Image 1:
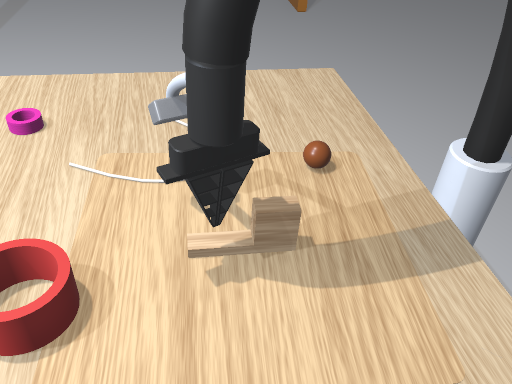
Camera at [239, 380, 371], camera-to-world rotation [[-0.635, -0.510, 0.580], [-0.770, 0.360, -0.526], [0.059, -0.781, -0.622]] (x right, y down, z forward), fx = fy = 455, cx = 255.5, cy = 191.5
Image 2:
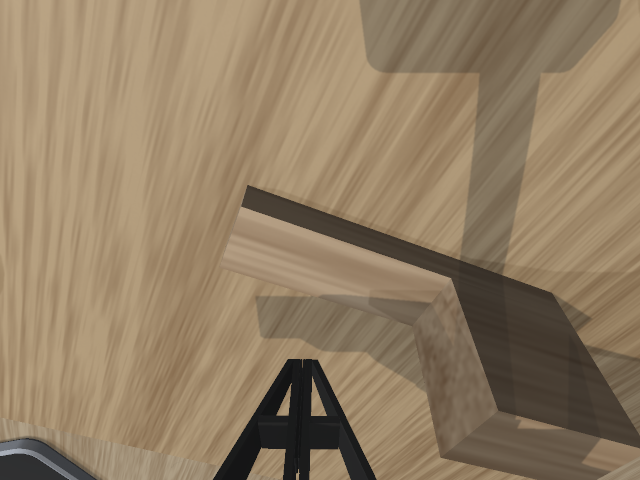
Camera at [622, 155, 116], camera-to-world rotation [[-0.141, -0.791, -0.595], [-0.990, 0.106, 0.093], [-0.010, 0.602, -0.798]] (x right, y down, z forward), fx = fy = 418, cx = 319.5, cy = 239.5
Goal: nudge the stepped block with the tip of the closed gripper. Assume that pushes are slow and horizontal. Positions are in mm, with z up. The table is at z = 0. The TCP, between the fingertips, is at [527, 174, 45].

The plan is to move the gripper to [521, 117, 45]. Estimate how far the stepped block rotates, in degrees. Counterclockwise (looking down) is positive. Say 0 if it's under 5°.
-14

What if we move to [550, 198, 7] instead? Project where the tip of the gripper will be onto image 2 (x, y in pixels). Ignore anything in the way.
[223, 227]

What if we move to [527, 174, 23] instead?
[306, 307]

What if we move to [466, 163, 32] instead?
[359, 433]

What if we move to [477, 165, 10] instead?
[349, 368]
